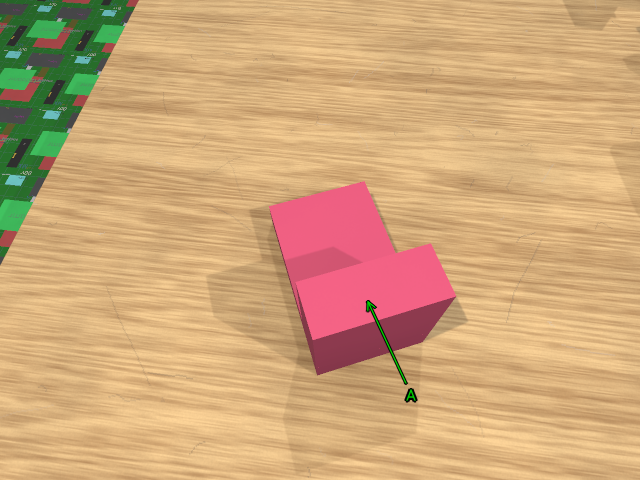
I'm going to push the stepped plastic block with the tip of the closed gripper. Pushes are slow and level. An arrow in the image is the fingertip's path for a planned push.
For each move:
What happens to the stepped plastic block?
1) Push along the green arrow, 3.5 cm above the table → It slides along with almost no turn.
